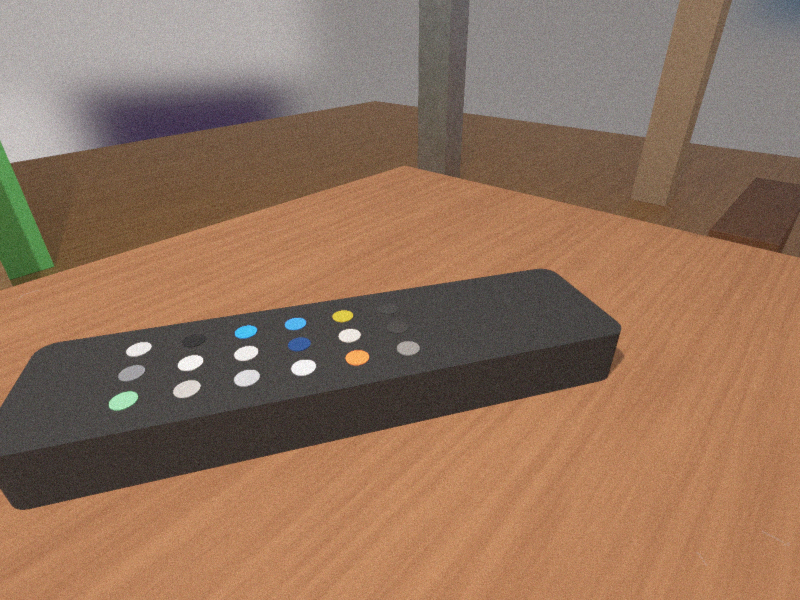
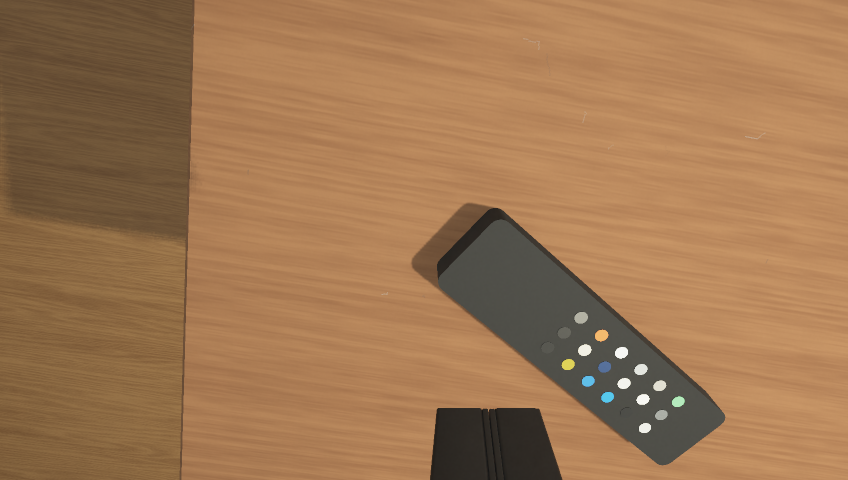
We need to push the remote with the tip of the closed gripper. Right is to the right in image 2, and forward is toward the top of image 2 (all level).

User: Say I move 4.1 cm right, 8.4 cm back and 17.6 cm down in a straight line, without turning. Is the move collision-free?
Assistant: No.
